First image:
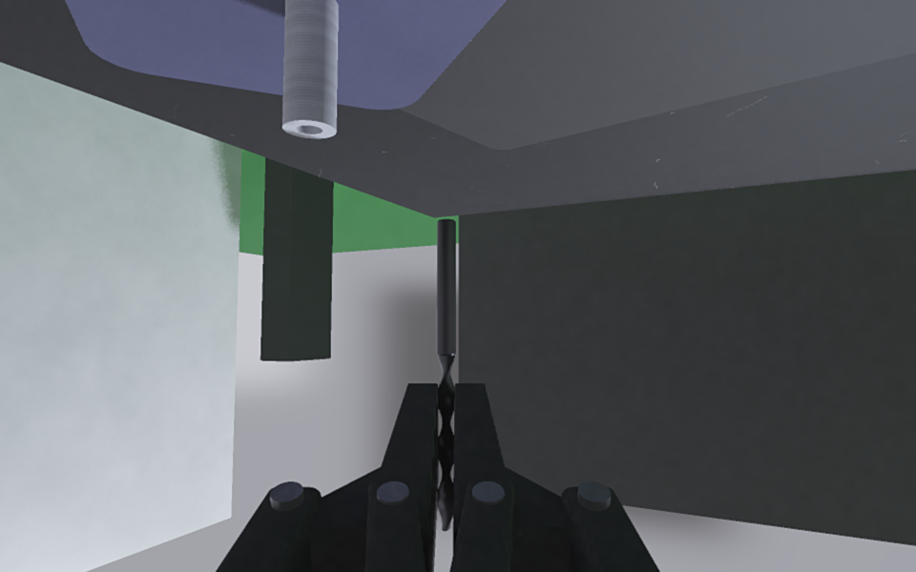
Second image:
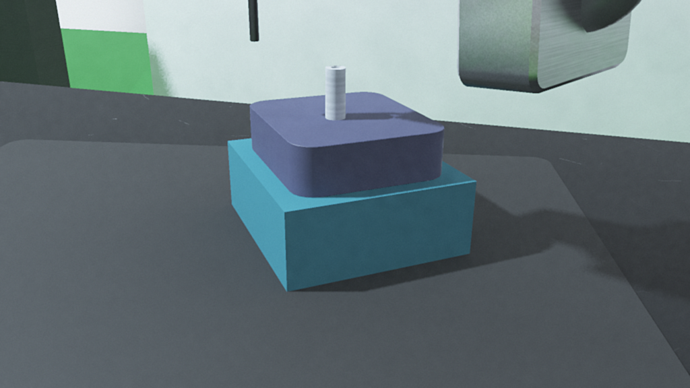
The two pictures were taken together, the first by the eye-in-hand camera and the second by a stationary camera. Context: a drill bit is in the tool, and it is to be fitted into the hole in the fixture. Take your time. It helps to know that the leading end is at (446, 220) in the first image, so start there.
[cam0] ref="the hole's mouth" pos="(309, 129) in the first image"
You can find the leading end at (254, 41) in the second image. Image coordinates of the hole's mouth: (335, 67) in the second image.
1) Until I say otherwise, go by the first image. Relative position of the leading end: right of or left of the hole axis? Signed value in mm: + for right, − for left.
26
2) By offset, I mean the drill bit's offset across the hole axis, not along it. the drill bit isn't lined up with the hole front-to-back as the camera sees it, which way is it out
back, away from the camera
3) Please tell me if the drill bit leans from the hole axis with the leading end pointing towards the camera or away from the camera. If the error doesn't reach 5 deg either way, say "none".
none
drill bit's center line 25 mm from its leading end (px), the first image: (446, 336)
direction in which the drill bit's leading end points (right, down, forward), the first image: [0.00, -1.00, 0.07]
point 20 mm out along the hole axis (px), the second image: (335, 20)
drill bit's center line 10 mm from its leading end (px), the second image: (253, 17)
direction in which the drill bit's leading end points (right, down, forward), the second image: [-0.01, 0.92, 0.38]
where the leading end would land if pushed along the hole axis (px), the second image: (255, 66)
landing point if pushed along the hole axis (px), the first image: (446, 172)
